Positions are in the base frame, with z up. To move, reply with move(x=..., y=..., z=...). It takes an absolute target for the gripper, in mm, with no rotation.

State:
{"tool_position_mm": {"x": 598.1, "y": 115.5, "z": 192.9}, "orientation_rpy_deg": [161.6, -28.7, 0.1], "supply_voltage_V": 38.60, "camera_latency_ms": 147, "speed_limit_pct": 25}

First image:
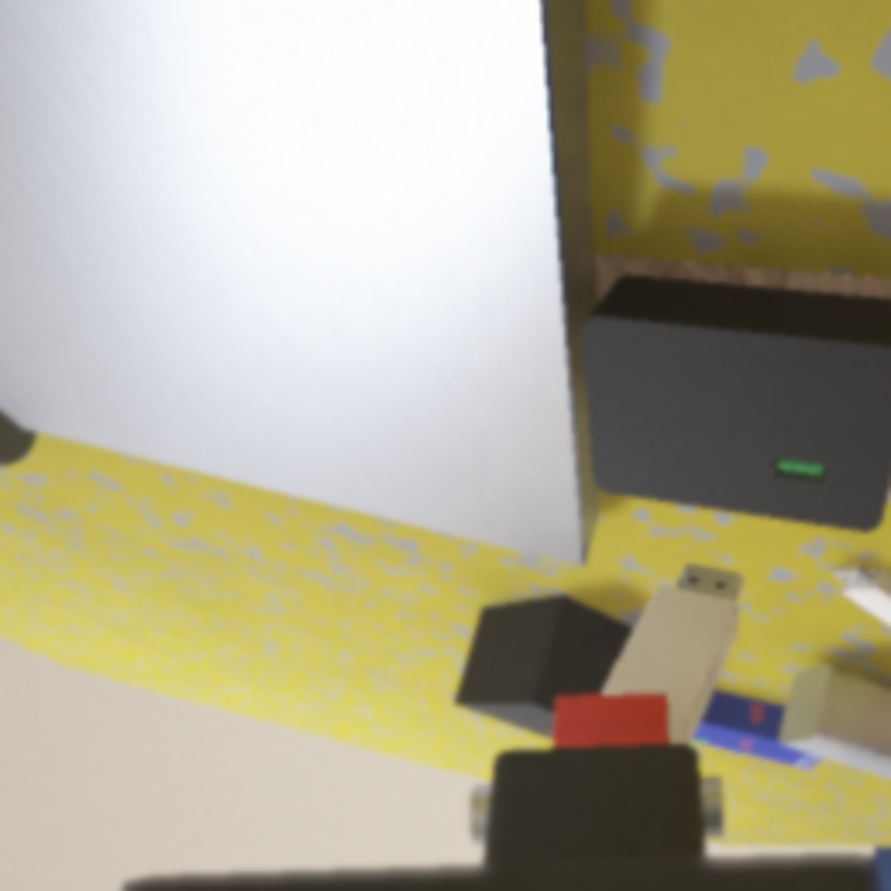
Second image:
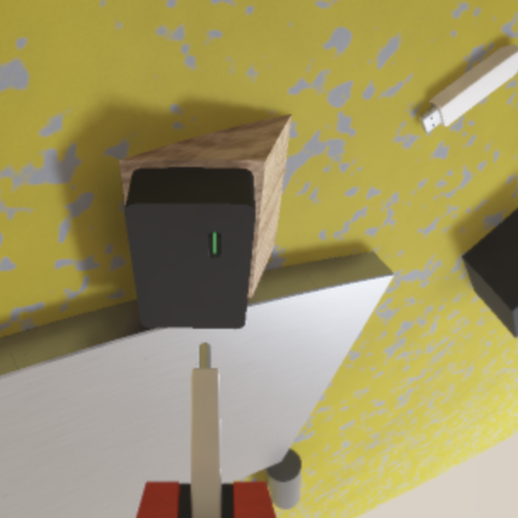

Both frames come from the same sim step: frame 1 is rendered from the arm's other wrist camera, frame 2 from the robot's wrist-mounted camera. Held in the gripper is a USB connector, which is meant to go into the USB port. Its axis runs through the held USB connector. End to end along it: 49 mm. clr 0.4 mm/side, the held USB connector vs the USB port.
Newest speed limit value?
25%
